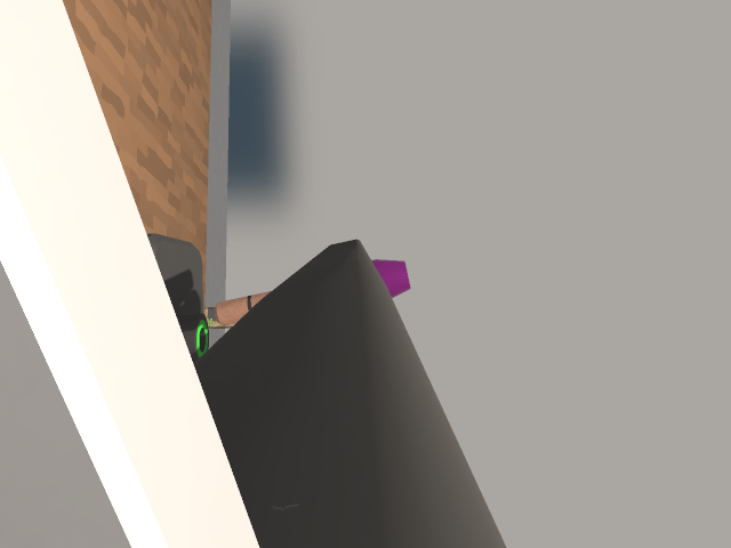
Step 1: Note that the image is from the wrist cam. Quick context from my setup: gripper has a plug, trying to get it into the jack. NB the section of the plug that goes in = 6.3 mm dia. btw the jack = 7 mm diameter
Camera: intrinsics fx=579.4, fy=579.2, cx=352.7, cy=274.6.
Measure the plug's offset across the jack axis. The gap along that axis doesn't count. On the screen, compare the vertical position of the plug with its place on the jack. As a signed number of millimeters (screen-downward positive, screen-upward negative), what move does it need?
+6.6 mm
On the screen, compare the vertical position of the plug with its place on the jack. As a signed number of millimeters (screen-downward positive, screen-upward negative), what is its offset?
-6.6 mm
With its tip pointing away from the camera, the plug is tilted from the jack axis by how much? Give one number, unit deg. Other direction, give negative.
5
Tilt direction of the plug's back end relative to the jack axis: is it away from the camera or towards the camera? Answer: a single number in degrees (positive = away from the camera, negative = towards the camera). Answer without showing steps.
-5
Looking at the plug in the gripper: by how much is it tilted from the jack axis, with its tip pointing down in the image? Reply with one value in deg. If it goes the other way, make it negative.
10
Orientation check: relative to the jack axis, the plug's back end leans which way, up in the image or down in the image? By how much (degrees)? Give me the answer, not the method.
10° up
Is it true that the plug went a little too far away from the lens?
No
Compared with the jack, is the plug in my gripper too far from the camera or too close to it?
It's too close to the camera.
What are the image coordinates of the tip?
(217, 314)
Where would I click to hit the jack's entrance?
(202, 339)
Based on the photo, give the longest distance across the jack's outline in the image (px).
25
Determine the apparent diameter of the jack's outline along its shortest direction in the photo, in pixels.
7
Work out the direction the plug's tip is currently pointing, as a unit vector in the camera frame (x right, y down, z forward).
[-0.98, 0.21, 0.08]
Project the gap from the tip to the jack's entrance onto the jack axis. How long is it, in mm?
7.2 mm
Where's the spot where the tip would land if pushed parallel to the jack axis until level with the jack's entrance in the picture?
(190, 315)
